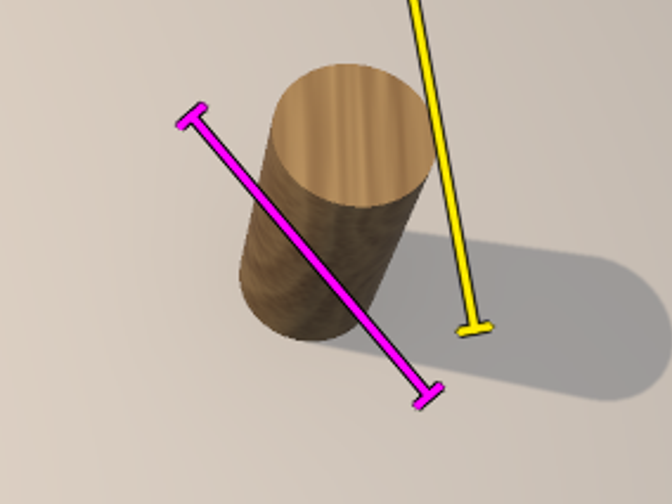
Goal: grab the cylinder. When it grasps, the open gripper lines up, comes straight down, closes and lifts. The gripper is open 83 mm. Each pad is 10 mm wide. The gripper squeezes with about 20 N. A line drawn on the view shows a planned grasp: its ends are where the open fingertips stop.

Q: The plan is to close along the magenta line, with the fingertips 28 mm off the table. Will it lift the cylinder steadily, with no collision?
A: Yes.
